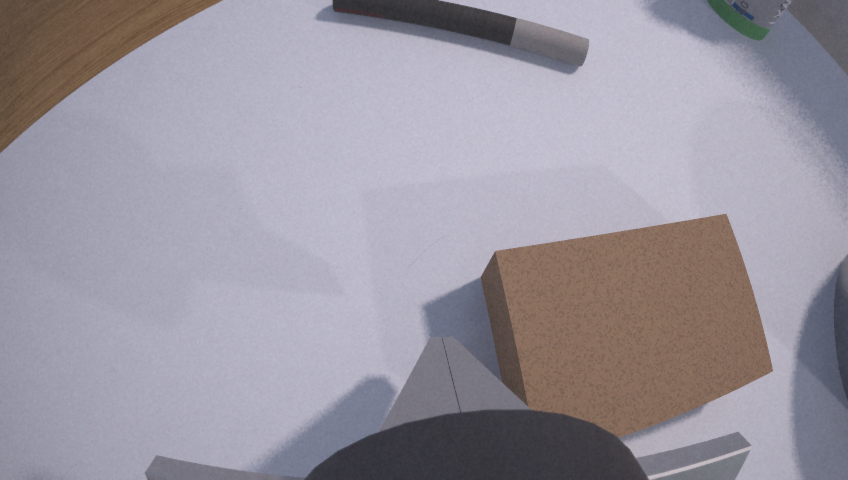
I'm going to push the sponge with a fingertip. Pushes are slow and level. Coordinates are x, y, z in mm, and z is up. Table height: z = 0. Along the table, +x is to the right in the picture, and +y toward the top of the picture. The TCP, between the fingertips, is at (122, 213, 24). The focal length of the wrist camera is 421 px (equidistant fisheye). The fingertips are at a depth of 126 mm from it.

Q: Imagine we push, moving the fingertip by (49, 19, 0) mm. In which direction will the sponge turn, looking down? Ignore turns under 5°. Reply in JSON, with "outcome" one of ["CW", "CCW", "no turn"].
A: {"outcome": "CW"}

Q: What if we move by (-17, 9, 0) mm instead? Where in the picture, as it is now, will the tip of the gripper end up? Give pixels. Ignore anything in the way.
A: (387, 319)

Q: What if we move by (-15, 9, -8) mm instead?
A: (395, 323)
